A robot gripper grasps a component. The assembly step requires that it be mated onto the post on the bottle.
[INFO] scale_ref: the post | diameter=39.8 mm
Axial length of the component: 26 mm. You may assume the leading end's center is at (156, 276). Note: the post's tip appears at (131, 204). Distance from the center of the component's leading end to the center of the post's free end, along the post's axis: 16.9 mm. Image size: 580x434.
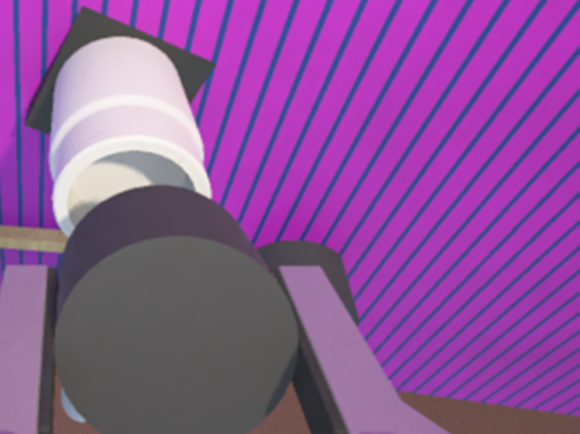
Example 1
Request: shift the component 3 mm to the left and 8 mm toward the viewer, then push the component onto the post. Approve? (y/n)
No. Tilt the component's tail end 2° to the left and 17° away from the viewer, pivoting on its leading end. Then make that move, and slide it straight on.
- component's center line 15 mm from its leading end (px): (166, 315)
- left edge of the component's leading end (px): (60, 290)
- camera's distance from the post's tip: 14.5 cm
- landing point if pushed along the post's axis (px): (148, 226)
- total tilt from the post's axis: 17°
